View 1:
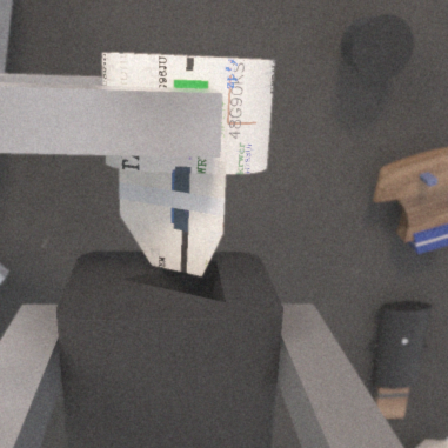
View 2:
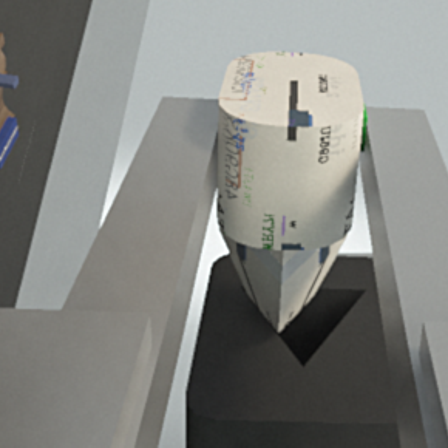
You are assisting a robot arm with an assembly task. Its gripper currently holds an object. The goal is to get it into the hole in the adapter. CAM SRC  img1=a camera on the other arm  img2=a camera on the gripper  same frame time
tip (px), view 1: [184, 265]
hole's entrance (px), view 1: [187, 279]
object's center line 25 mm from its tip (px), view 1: [186, 173]
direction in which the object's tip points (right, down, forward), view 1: [-0.04, 0.92, 0.38]
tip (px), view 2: [279, 306]
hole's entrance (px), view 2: [303, 311]
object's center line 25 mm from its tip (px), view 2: [285, 207]
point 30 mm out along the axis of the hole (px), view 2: [311, 193]
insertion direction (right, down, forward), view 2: [-0.07, 0.93, 0.35]
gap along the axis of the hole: 1.8 mm
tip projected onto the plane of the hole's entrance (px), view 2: [279, 313]
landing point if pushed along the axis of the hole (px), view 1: [184, 271]
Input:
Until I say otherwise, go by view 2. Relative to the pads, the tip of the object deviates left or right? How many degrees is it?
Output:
0.2 degrees left
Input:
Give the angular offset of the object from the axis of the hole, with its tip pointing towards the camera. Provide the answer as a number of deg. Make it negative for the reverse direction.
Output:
0.6
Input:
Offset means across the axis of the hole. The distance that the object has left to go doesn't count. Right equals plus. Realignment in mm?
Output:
5.3 mm
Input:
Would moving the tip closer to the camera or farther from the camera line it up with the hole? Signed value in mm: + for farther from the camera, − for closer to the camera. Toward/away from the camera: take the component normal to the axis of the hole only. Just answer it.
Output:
1.0
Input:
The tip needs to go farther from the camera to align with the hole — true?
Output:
yes
